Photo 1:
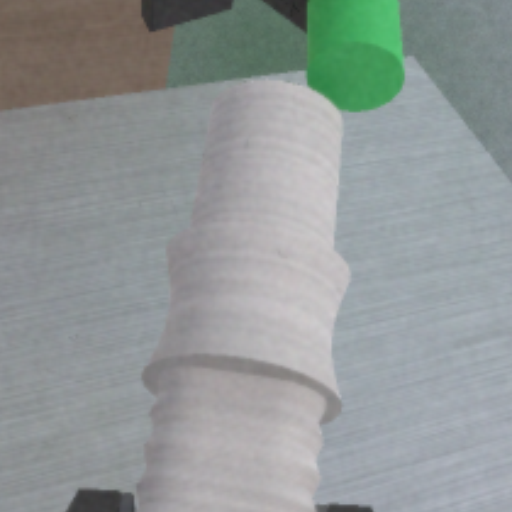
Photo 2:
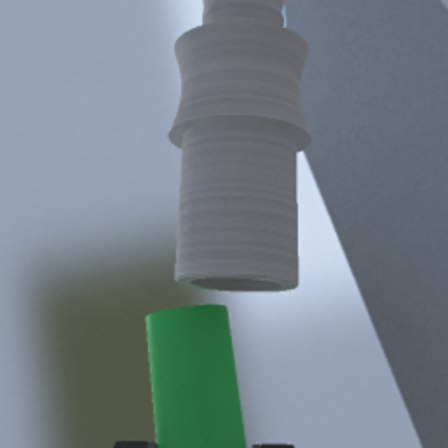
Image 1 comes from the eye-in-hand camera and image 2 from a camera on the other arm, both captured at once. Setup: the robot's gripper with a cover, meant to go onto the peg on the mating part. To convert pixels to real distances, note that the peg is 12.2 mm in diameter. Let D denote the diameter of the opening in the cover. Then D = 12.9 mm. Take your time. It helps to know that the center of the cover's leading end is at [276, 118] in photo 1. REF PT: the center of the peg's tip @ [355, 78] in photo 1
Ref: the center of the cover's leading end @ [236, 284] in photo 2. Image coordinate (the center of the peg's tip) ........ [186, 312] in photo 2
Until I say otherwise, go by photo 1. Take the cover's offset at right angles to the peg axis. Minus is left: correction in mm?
10 mm

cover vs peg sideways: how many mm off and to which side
10 mm, left

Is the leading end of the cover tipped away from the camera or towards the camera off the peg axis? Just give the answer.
Towards

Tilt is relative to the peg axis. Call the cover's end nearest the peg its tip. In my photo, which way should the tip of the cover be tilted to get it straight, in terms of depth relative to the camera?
Away from the camera

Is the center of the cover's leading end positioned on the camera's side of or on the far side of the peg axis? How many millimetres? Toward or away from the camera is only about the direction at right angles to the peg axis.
6 mm to the far side

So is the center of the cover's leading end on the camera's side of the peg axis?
No

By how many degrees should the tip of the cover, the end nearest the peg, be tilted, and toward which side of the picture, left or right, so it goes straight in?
4° to the left

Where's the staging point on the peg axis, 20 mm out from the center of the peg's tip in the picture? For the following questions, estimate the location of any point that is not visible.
[359, 203]

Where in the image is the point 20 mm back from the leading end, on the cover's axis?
[258, 258]

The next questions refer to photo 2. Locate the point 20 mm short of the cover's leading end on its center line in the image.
[239, 146]

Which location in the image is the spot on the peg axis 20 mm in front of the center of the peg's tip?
[172, 183]

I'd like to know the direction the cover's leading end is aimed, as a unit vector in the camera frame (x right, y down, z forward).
[-0.05, 0.91, -0.42]

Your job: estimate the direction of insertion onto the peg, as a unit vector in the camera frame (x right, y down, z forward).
[0.12, 0.88, -0.47]

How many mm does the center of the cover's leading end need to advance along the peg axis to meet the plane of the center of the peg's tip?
2 mm

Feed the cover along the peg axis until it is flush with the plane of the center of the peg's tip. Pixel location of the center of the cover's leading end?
[238, 296]

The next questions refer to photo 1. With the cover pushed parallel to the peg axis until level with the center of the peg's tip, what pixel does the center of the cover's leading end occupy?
[276, 109]

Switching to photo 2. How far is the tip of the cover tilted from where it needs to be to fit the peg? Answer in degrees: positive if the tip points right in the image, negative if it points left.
-10°

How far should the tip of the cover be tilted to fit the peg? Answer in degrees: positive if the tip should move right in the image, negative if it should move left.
+10°
